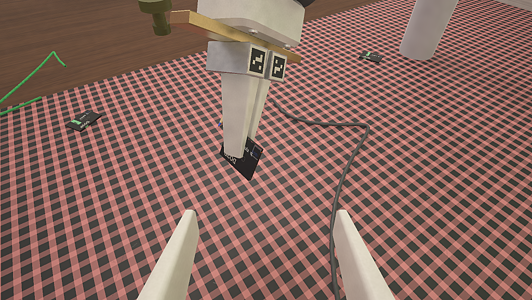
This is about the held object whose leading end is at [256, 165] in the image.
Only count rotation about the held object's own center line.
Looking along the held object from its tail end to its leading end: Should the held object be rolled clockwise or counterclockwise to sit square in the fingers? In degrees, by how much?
5° counterclockwise
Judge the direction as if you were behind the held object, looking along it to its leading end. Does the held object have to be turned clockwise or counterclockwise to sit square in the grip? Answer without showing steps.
Counterclockwise
